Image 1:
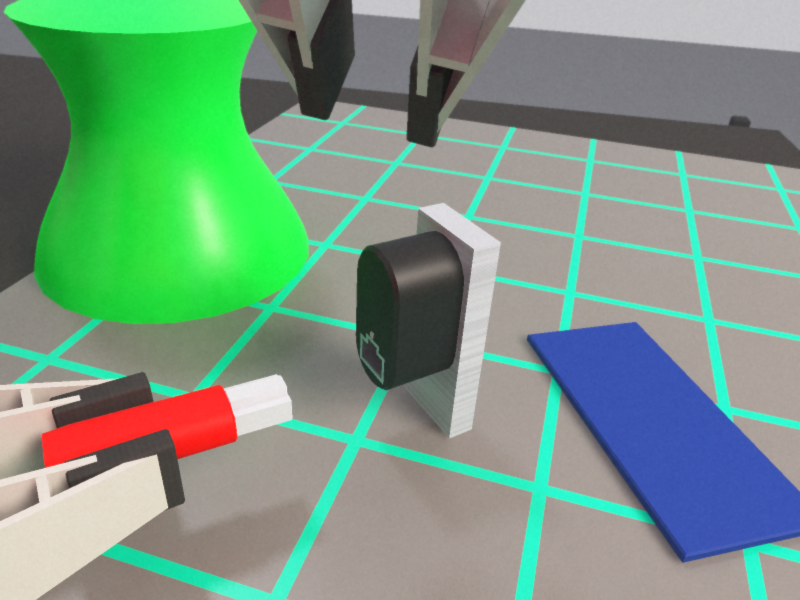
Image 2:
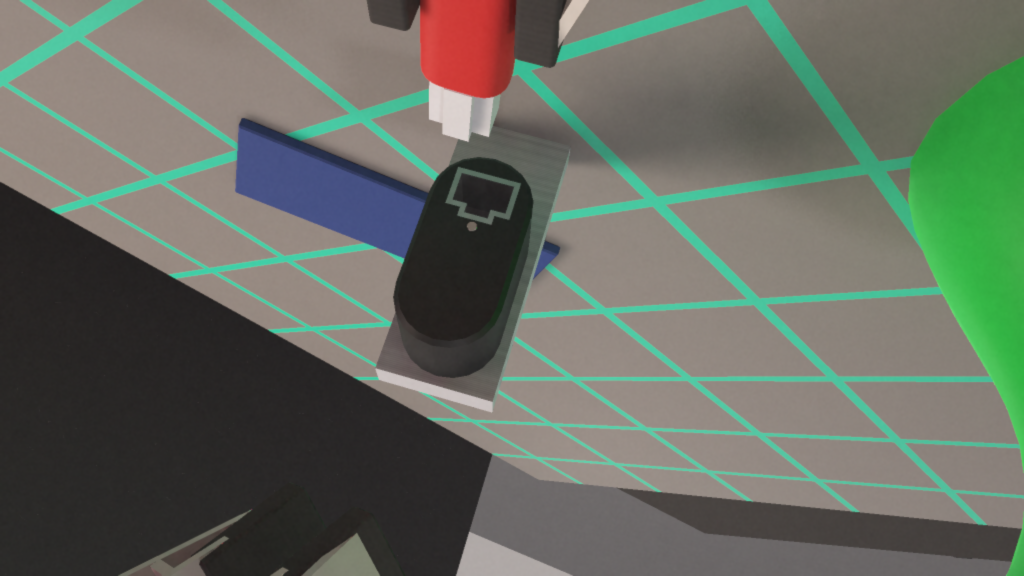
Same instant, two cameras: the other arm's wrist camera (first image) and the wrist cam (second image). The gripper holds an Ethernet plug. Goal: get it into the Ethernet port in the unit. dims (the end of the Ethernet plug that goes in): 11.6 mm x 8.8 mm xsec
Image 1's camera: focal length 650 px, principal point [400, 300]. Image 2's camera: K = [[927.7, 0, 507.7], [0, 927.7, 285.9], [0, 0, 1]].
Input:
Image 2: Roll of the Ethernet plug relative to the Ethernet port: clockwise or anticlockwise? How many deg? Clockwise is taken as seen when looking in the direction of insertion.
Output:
0 degrees
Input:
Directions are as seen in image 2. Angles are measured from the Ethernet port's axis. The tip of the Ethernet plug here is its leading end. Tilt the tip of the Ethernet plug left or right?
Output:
Right
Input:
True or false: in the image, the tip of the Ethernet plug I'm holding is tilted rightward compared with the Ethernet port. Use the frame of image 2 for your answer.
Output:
False
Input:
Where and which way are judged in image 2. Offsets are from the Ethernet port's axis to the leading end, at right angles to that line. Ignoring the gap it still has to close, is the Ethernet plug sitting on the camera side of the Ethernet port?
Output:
No
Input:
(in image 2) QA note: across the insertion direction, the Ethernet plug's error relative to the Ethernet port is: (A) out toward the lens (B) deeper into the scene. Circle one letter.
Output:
B
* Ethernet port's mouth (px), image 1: [371, 358]
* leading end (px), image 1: [284, 396]
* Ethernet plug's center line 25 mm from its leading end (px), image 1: [189, 423]
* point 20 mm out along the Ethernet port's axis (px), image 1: [308, 378]
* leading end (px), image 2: [464, 114]
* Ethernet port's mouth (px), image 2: [483, 193]
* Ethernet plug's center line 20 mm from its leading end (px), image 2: [468, 49]
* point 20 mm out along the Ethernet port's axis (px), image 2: [483, 143]
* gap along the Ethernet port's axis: 28.6 mm
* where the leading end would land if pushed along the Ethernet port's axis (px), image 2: [466, 188]
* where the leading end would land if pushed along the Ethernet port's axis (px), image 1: [378, 365]
